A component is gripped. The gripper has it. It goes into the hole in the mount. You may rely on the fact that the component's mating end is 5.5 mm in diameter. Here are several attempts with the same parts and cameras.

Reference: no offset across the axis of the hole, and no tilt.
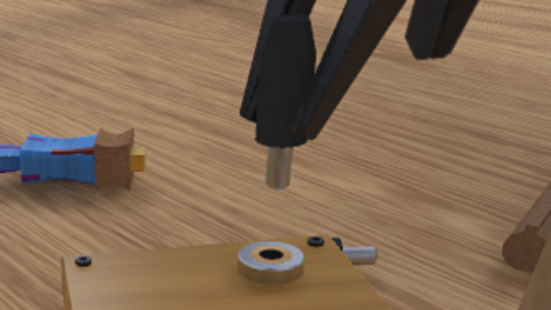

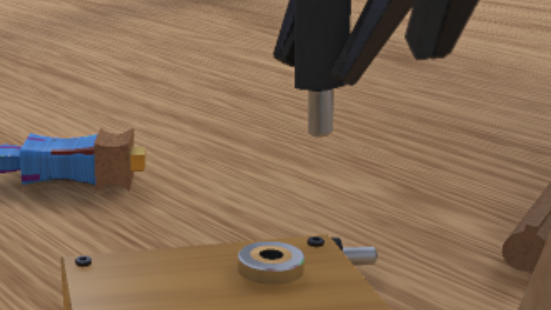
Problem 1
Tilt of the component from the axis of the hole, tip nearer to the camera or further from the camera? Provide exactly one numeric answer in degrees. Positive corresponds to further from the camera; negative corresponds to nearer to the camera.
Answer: -4
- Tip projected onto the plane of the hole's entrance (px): (307, 245)
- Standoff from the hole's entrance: 27 mm

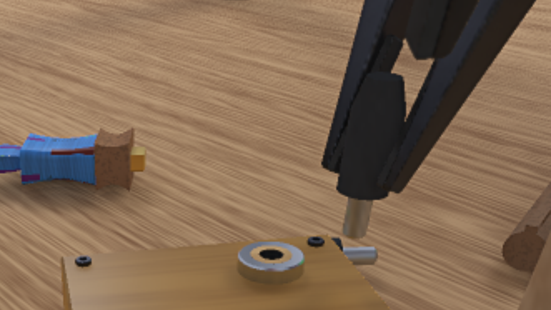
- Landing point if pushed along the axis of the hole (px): (350, 256)
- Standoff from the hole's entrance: 5 mm

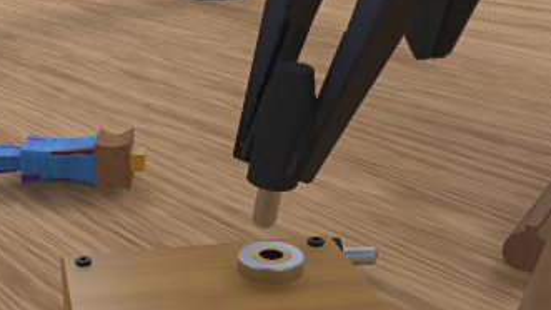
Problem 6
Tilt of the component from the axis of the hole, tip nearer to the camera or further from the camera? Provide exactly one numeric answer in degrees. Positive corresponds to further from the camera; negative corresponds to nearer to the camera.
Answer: 3
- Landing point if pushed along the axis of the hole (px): (260, 258)
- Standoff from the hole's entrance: 9 mm

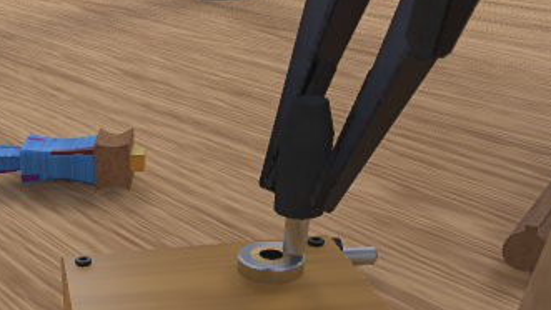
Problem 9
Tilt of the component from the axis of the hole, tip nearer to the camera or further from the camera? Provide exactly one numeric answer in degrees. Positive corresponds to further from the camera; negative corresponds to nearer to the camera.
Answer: 0
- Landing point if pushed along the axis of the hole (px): (293, 254)
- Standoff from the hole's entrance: 1 mm

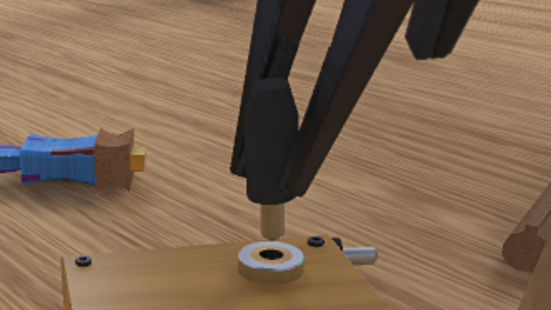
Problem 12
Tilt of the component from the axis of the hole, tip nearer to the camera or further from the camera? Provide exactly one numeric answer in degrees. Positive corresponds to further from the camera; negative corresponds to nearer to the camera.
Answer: 4
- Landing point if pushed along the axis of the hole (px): (271, 256)
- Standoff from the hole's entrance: 5 mm

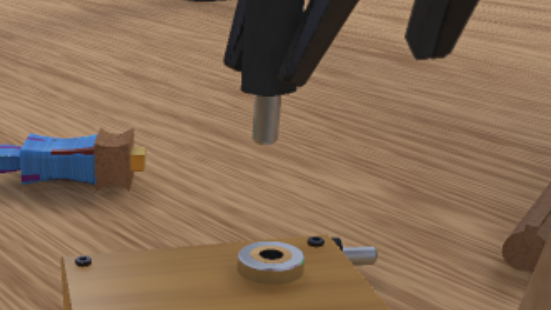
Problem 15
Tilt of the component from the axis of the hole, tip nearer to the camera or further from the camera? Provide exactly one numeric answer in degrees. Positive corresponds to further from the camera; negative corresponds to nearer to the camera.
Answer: -3
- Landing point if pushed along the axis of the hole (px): (255, 268)
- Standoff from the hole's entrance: 30 mm

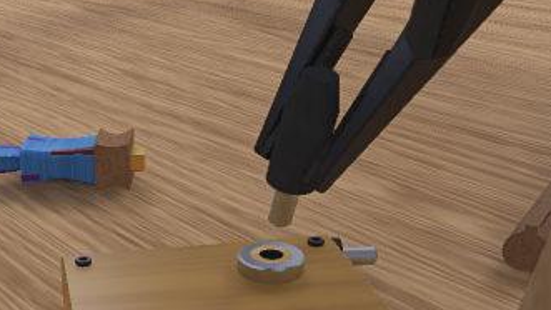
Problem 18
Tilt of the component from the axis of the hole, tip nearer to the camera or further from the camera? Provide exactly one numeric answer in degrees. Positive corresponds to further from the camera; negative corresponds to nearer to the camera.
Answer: 8
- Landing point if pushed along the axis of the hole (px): (276, 254)
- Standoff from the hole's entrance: 8 mm
